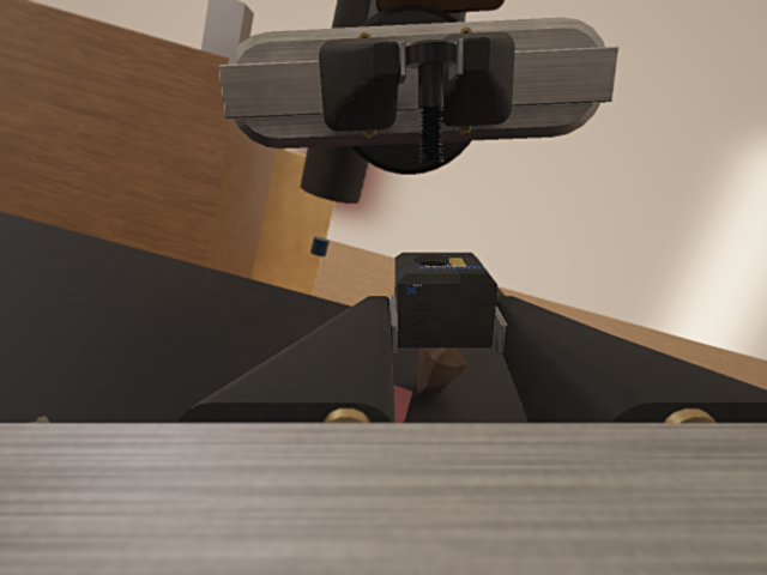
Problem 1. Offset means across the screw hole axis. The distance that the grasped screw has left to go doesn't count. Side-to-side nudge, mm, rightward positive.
1.3 mm

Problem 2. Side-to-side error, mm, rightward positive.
-1.3 mm

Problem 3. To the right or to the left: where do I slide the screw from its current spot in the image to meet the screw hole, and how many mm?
To the right, 1.3 mm

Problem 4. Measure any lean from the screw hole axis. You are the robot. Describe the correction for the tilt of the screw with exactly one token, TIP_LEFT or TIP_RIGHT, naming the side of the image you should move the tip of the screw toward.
TIP_LEFT

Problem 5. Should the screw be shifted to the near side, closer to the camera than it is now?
Yes

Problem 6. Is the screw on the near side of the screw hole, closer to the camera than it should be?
No

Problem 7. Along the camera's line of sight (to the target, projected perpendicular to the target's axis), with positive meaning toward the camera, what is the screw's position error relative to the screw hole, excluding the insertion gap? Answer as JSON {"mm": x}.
{"mm": -11.2}
